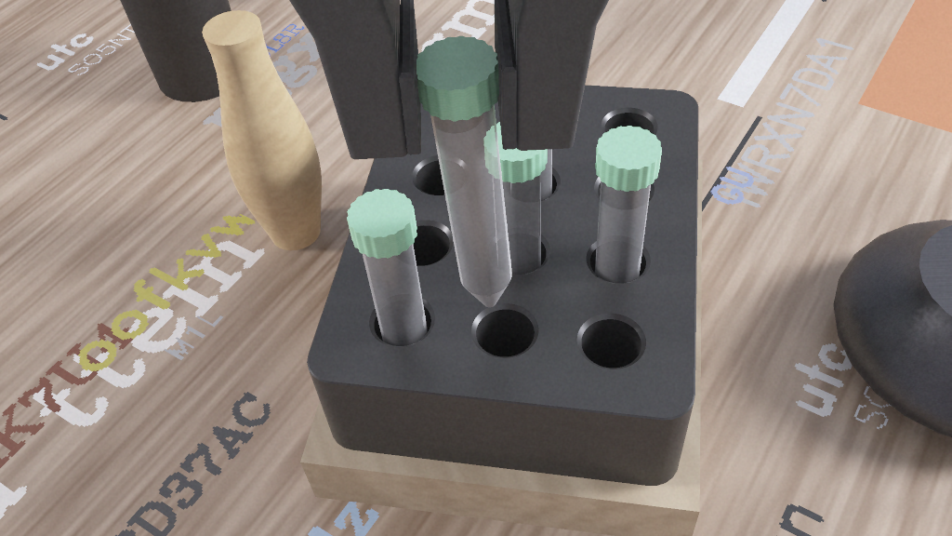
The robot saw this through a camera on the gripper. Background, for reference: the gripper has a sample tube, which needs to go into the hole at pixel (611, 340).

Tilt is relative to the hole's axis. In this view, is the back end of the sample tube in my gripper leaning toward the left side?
Yes
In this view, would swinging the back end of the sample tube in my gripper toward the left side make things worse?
Yes
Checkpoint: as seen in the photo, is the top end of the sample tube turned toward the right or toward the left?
left
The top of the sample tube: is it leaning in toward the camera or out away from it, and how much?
In toward the camera, 2 degrees
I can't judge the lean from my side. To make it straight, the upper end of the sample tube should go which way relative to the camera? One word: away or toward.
away
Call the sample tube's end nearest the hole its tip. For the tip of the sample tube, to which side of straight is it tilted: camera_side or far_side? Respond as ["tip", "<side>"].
["tip", "far_side"]
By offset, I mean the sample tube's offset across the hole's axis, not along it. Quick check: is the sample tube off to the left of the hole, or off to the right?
It's off to the left.
